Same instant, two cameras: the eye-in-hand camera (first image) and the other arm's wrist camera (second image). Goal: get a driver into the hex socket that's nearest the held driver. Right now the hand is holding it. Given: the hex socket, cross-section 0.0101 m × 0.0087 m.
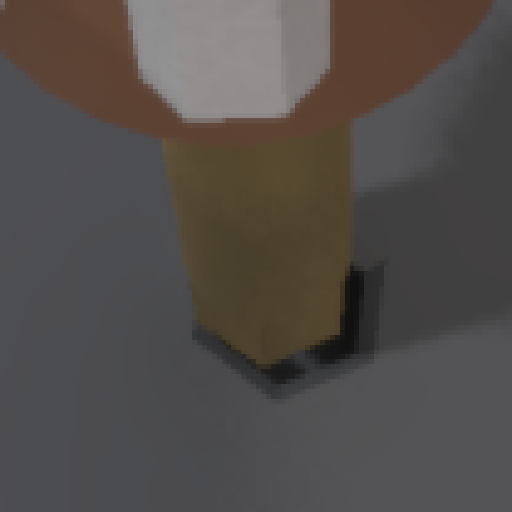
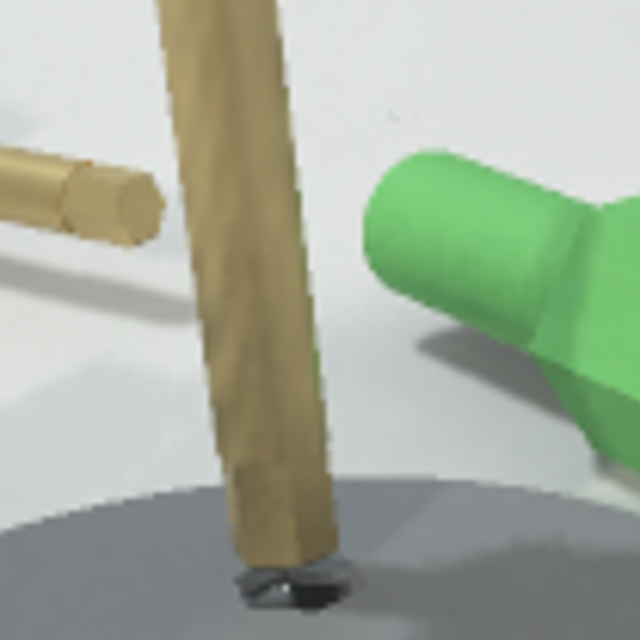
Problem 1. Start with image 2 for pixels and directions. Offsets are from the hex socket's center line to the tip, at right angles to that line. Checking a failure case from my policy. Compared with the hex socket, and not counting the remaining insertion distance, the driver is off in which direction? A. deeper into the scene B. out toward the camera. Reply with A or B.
A
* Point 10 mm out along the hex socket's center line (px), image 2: (290, 476)
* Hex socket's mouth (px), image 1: (289, 298)
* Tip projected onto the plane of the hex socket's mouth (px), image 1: (270, 300)
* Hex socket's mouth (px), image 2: (300, 582)
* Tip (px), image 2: (286, 554)
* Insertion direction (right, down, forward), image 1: [-0.04, 0.44, 0.90]
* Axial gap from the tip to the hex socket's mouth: 2.5 mm
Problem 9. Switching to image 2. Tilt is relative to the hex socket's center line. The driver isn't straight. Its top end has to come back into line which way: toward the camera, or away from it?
toward
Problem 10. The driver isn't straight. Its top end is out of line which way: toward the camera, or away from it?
away
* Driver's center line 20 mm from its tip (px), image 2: (258, 333)
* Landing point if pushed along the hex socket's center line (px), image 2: (288, 580)
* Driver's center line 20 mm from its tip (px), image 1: (262, 186)
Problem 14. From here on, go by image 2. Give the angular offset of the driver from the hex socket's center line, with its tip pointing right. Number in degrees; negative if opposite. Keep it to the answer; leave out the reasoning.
2
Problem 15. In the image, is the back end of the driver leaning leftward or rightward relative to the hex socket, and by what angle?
Leftward, 2°
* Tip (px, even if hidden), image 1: (271, 289)
